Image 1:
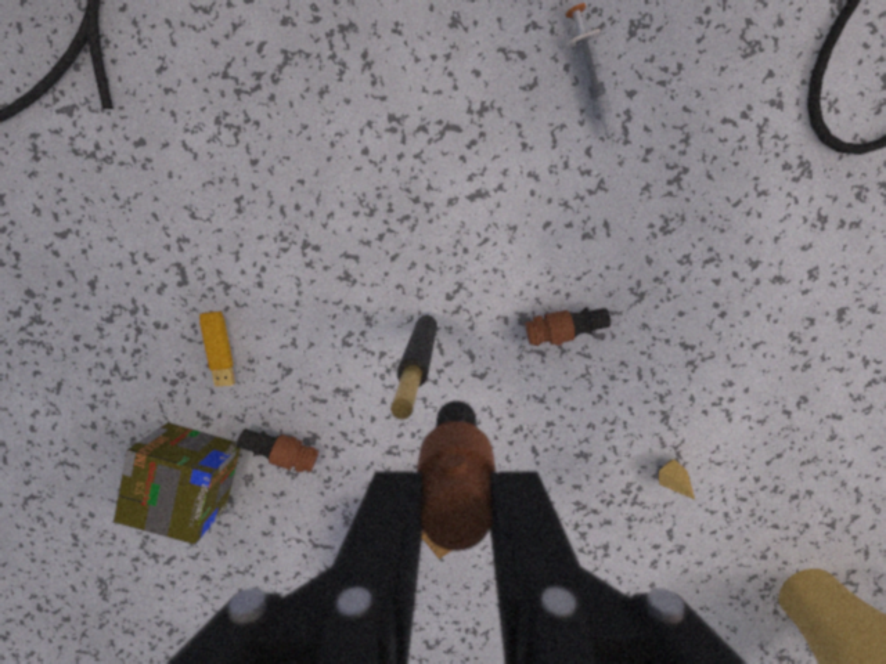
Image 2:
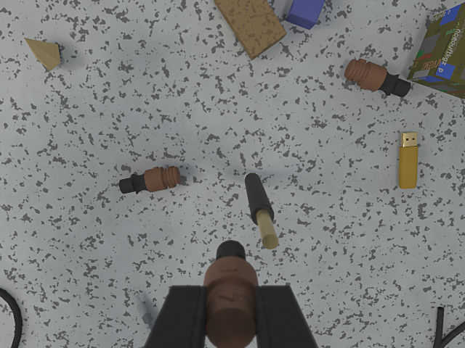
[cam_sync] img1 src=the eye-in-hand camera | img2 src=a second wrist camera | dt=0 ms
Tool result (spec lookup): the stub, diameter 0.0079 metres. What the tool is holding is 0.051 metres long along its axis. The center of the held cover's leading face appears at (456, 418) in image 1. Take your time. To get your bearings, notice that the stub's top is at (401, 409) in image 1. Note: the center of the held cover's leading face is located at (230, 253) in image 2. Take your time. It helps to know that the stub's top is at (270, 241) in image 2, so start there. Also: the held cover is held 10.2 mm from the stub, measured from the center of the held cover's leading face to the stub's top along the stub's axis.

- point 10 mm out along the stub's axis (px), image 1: (398, 421)
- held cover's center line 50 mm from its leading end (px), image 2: (230, 327)
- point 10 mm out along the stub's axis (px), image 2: (273, 250)
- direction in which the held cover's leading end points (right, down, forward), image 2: [0.00, -0.21, 0.98]
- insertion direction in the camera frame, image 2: [0.00, -0.21, 0.98]
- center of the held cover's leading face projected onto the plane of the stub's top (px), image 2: (230, 243)
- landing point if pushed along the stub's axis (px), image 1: (456, 406)
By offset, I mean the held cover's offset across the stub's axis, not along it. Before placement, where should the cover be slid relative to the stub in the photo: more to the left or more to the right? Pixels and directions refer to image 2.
It should be slid more to the right.
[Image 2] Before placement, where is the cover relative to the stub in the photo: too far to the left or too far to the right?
It's too far to the left.
